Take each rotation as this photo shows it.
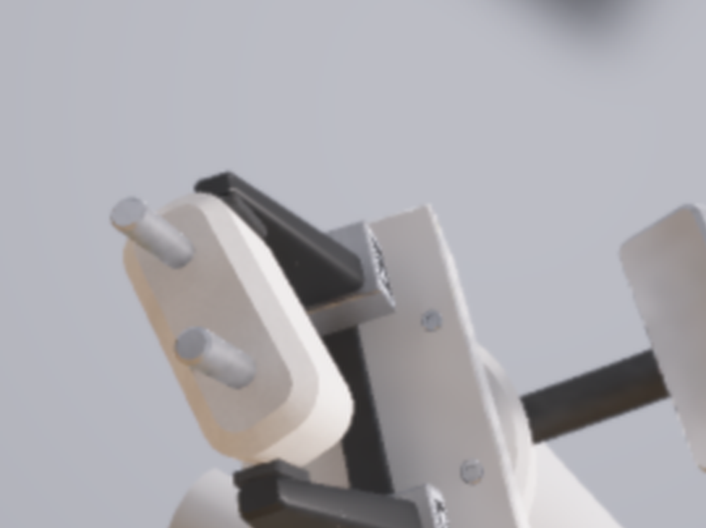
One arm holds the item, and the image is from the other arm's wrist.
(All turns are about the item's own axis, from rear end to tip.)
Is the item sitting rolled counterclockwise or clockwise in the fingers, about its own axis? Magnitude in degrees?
17.0° counterclockwise
